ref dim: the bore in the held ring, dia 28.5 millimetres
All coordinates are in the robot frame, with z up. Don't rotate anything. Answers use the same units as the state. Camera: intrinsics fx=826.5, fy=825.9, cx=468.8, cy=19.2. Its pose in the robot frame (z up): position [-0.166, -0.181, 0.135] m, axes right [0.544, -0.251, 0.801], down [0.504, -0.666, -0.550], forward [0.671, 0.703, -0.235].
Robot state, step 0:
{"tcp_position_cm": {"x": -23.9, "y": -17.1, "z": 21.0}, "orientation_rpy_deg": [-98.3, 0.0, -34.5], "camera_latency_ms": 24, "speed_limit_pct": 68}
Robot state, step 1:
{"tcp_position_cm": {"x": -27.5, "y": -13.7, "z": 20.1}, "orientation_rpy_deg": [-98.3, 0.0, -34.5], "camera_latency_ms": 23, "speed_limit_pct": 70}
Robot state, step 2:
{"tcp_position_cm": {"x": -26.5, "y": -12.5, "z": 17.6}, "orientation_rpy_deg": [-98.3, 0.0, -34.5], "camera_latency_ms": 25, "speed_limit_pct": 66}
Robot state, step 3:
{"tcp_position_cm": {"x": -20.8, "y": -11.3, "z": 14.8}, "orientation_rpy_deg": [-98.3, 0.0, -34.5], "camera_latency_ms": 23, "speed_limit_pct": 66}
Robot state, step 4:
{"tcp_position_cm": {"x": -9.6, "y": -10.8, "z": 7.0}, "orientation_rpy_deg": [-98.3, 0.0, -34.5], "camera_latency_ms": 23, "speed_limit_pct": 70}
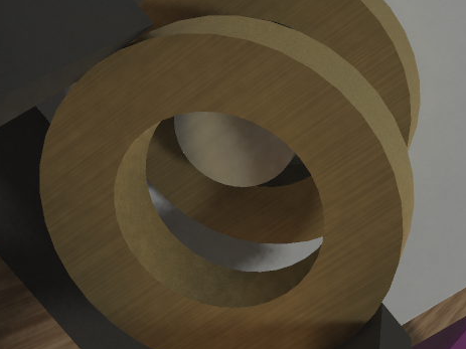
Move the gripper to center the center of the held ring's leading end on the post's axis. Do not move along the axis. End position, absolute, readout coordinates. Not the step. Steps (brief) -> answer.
Now at {"x": -9.6, "y": -10.8, "z": 7.0}
Move by {"x": -0.5, "y": 0.4, "z": 0.0}
x: -9.6 - 0.5 = -10.1
y: -10.8 + 0.4 = -10.4
z: 7.0 + 0.0 = 7.0
Answer: {"x": -10.1, "y": -10.4, "z": 7.0}
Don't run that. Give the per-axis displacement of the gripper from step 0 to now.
{"x": 14.3, "y": 6.3, "z": -14.0}
